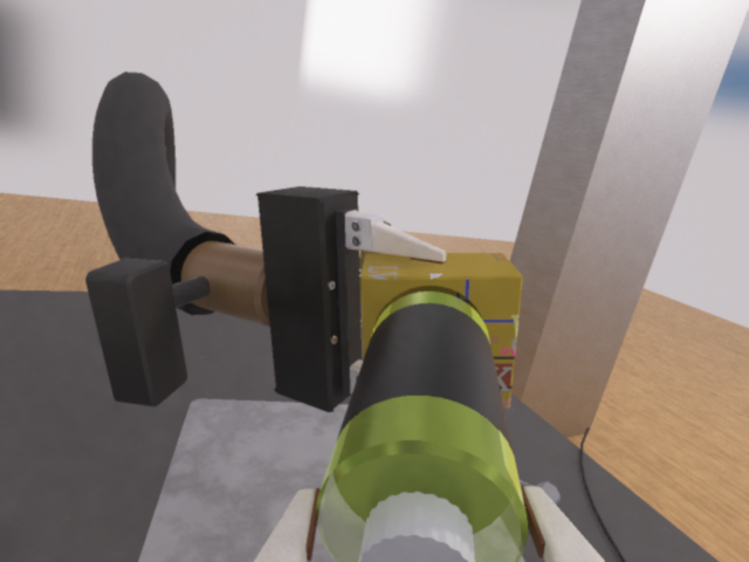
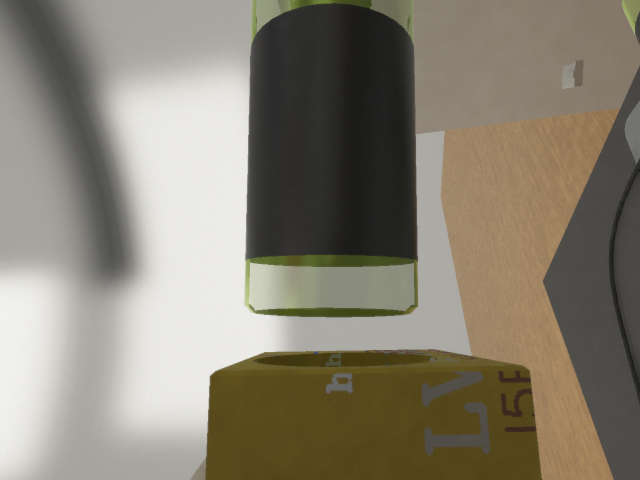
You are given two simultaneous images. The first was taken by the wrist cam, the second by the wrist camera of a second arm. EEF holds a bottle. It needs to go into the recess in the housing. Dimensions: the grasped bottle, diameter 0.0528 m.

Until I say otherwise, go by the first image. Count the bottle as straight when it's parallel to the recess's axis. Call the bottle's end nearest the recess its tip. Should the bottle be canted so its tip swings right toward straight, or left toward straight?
Left
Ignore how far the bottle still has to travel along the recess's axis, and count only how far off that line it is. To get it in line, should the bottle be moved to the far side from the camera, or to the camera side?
To the far side from the camera, 3.9 mm.
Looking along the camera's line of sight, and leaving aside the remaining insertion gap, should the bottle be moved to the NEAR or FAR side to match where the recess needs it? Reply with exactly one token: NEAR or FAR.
FAR
